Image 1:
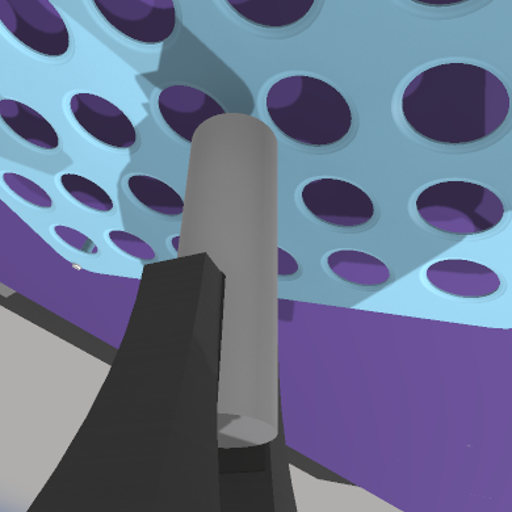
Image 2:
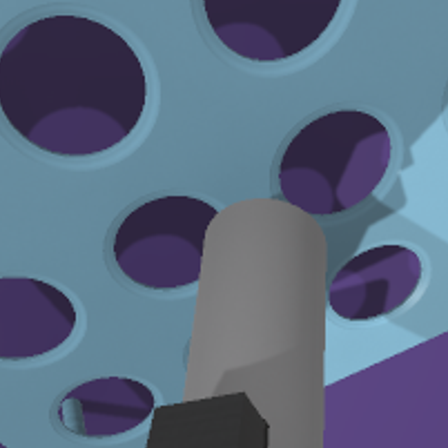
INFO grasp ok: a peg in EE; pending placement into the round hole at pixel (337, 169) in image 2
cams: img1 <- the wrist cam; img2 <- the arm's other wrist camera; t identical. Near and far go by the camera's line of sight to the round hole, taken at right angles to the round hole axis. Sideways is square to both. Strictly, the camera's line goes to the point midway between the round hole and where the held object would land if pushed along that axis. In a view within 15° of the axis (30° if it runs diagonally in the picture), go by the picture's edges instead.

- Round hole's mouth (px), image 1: [192, 120]
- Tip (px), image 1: [234, 147]
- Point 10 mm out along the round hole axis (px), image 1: [177, 147]
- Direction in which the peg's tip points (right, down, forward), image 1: [0.03, -0.85, 0.52]
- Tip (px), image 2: [265, 247]
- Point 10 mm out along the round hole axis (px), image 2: [355, 203]
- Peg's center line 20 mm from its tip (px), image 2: [259, 336]
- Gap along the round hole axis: 10.3 mm
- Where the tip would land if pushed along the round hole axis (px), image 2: [250, 210]
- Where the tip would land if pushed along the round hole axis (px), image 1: [249, 118]
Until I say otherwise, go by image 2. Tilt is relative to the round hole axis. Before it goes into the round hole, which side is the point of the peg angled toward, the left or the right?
It's angled toward the right.
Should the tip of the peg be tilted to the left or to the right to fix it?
The tip should be tilted to the left.
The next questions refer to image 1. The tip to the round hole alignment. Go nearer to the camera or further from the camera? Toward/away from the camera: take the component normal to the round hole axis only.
Further
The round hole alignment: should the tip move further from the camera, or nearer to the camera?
Further
